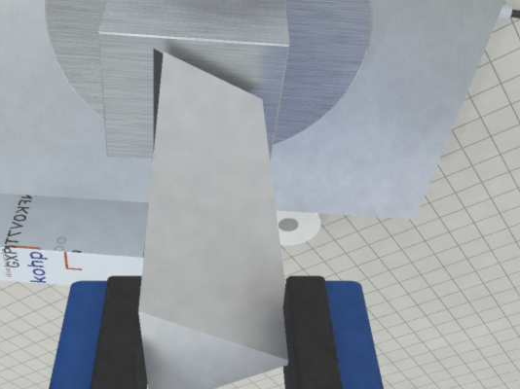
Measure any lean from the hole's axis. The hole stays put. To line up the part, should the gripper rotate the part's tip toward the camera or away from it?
Rotate the tip 3° toward the camera.
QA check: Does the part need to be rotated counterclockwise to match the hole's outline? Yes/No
No
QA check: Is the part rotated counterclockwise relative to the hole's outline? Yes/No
Yes
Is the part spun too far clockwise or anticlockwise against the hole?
anticlockwise
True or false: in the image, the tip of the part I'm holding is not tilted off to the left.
False
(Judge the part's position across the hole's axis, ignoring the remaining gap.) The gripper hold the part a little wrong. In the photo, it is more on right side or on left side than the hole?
Right side
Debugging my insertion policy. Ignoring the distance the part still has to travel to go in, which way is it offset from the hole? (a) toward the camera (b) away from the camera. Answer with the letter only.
a
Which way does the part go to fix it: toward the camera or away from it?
Away from the camera, 5 mm.
